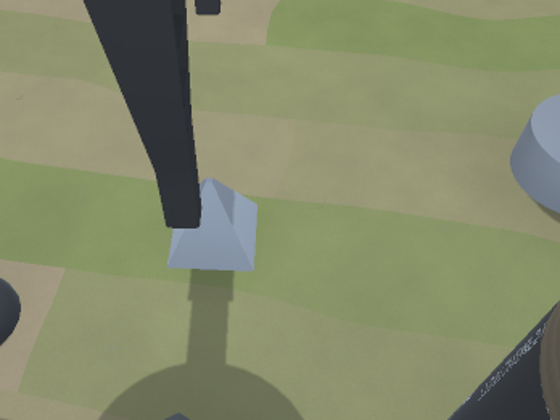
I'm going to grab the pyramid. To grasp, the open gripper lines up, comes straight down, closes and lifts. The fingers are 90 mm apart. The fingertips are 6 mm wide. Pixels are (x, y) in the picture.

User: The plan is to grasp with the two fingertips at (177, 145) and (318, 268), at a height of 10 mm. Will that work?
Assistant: No
